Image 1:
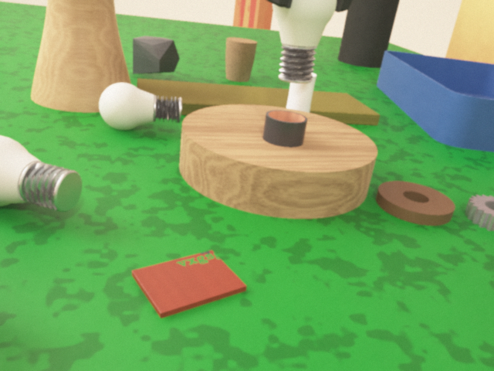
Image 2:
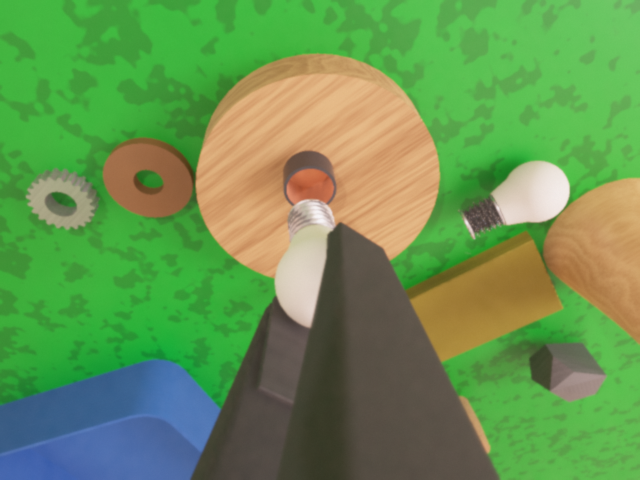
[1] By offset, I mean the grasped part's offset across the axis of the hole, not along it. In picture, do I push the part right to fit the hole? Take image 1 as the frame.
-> No
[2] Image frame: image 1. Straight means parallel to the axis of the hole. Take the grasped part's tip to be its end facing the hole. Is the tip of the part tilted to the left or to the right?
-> The tip is tilted to the right.
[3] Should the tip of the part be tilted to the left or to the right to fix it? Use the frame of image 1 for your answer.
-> The tip should be tilted to the left.
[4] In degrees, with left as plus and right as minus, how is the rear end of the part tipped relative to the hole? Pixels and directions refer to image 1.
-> +3°
